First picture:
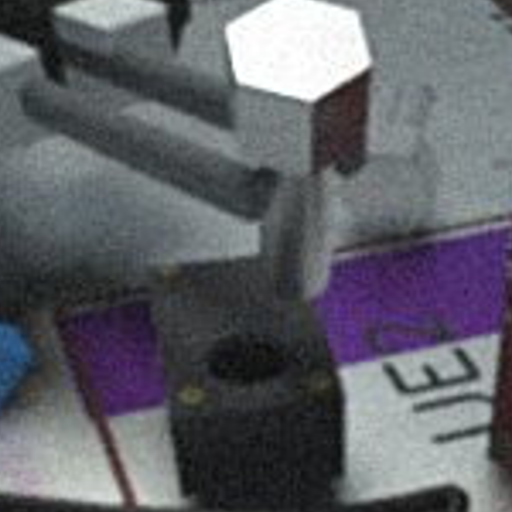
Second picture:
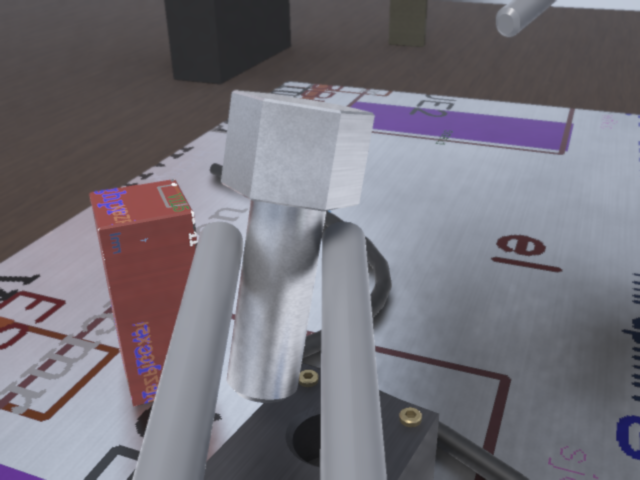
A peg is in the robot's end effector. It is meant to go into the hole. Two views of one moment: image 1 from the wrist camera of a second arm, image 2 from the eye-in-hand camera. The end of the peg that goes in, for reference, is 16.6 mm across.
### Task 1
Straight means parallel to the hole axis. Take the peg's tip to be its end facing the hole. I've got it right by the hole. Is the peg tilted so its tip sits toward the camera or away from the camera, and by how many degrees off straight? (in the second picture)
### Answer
Tip toward the camera, 14.0°
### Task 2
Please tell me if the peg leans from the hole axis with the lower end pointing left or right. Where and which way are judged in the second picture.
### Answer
left
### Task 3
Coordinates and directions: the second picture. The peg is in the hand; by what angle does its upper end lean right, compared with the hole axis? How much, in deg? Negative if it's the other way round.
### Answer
+10.8
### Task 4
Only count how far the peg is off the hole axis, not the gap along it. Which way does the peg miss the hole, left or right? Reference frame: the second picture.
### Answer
left
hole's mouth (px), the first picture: x=247, y=358
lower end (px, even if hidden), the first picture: x=294, y=279
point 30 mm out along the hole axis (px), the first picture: x=241, y=247
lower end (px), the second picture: x=261, y=389
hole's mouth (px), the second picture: x=329, y=434
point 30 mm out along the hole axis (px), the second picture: x=328, y=334
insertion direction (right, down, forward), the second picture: [0.01, 0.88, 0.48]
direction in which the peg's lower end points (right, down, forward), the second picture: [-0.16, 0.96, 0.24]
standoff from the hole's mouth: 15 mm
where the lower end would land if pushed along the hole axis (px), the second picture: x=264, y=437
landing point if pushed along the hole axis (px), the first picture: x=295, y=332
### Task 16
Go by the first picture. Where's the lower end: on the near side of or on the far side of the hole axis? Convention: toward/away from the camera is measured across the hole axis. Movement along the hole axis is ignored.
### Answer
far side
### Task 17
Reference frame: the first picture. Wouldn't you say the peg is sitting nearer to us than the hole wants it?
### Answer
No
